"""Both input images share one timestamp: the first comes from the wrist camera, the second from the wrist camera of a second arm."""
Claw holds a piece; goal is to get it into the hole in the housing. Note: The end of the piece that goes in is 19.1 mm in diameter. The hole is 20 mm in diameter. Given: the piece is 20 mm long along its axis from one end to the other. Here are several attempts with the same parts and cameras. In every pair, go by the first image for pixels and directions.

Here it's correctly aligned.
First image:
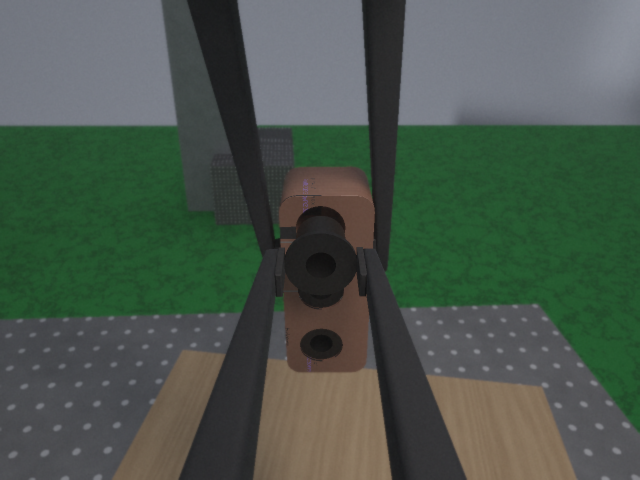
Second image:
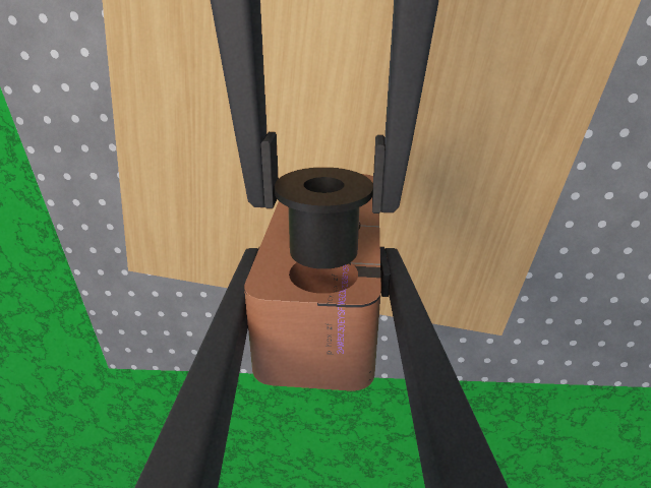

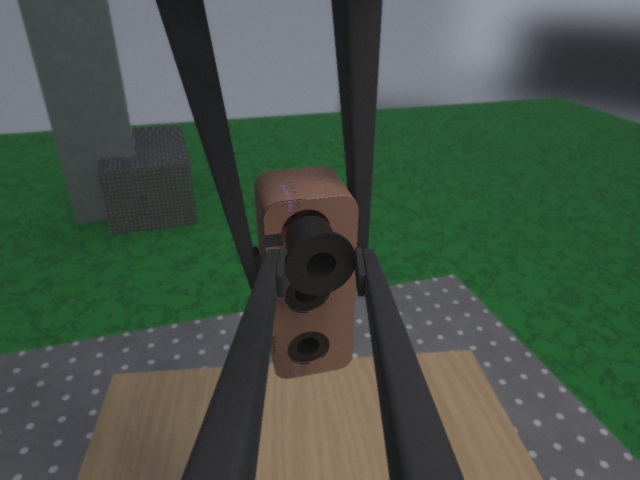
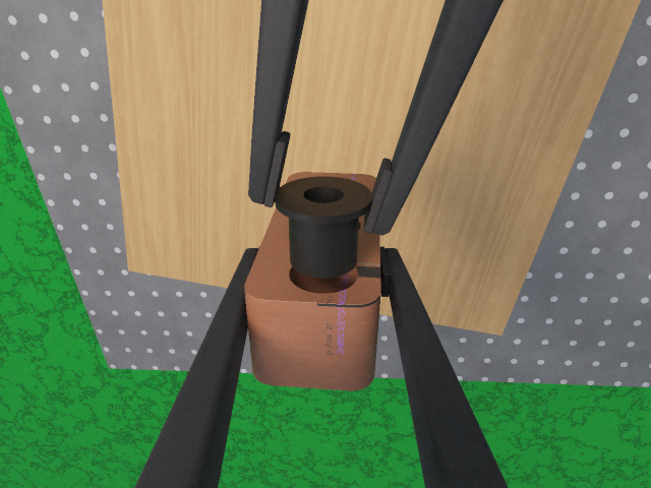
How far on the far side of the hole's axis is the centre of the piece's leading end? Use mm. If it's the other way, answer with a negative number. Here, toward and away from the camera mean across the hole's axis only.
-0.2

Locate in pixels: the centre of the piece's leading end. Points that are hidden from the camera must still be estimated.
(308, 237)
